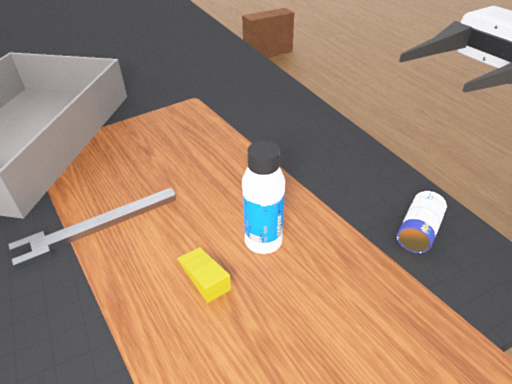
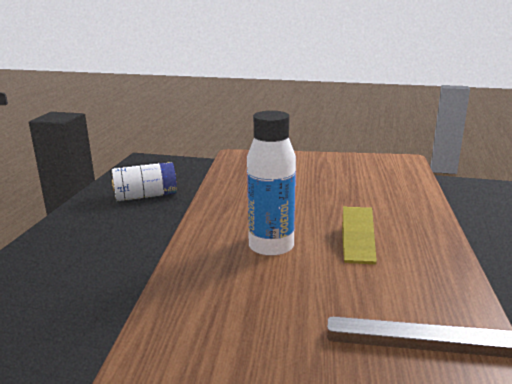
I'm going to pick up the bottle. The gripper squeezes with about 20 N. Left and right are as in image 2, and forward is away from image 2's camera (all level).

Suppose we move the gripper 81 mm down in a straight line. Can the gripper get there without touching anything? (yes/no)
yes
